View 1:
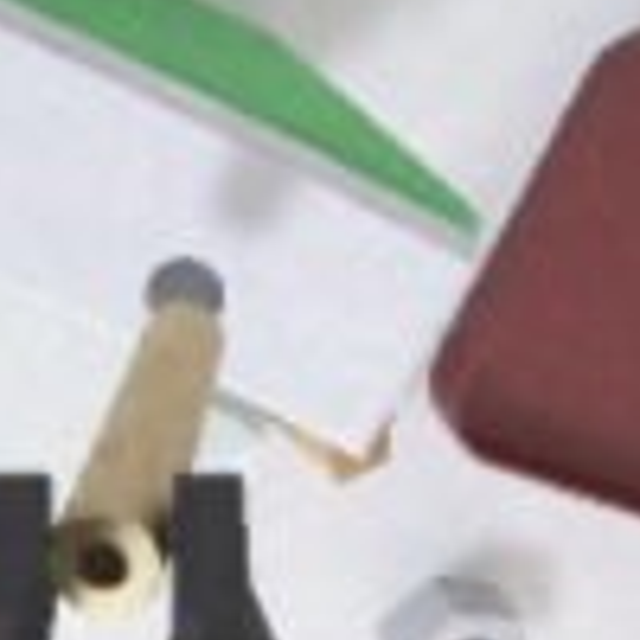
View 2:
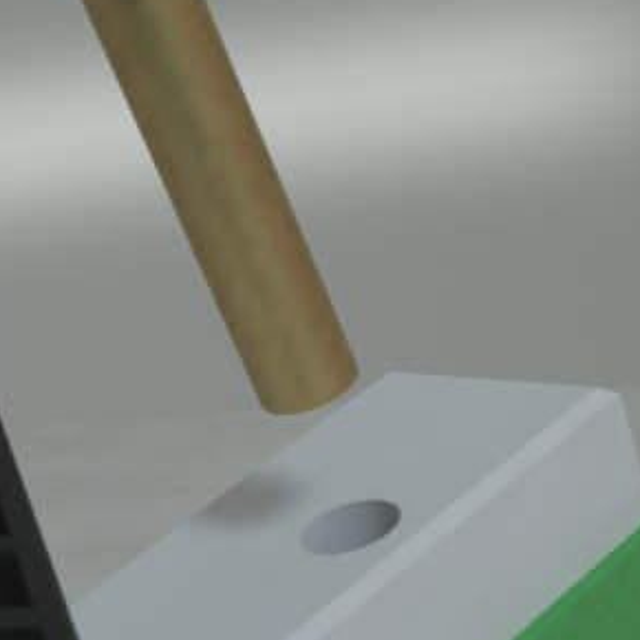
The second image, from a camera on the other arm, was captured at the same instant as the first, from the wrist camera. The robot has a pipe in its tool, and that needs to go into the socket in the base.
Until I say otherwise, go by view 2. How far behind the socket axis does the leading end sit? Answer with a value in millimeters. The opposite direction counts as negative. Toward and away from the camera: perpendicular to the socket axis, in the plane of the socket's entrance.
0
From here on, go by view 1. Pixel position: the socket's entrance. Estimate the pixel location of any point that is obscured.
[184, 295]
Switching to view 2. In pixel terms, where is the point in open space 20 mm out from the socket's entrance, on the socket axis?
[295, 375]
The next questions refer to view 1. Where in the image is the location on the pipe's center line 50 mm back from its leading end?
[136, 473]
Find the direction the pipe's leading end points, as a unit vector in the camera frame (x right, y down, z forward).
[0.10, -0.43, 0.90]
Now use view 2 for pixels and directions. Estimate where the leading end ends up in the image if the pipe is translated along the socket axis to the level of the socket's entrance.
[358, 525]
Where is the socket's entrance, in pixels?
[349, 526]
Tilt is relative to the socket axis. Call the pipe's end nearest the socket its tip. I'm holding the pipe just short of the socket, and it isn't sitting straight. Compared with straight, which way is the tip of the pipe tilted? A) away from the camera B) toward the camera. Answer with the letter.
A
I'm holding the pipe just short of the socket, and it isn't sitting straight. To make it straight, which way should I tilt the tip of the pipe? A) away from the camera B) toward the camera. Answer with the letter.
B
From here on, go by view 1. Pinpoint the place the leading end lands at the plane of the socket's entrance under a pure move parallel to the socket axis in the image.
[184, 303]
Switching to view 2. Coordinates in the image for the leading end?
[309, 385]
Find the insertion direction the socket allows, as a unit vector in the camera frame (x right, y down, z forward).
[0.36, 0.88, 0.29]
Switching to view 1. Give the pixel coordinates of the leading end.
[184, 341]
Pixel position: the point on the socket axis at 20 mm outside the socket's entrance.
[183, 337]
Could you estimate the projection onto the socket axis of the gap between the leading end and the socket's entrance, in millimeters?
18 mm
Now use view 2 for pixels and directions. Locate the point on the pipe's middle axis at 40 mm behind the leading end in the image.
[174, 71]
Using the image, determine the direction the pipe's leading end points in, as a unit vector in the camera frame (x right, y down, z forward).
[0.42, 0.83, 0.36]
